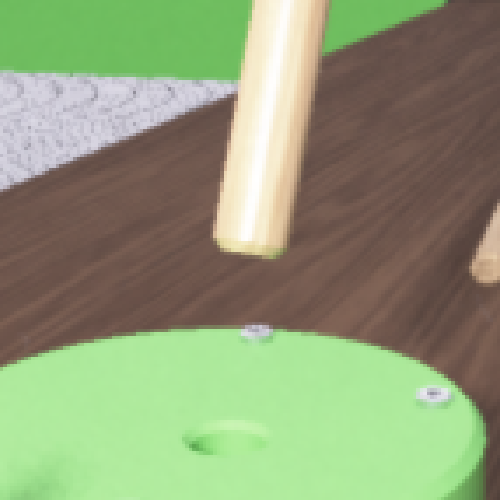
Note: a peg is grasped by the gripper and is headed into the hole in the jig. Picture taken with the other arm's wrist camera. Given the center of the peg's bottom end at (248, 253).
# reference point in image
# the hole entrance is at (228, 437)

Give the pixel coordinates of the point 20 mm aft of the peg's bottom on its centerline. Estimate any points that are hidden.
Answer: (271, 123)

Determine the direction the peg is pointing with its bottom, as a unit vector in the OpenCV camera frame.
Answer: [-0.17, 0.99, 0.00]

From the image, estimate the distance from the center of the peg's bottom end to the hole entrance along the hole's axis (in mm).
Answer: 30

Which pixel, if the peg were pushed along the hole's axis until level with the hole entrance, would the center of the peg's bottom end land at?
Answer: (253, 434)

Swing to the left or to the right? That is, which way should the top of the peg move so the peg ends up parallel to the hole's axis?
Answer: Left

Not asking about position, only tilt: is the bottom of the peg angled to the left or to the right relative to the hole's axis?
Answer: Left

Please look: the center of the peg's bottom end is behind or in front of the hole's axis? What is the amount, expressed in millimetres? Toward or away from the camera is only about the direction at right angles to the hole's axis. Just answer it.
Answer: 0 mm

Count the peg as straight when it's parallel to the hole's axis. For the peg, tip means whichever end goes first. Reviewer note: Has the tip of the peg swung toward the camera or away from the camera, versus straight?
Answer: The tip has swung 16° toward the camera.
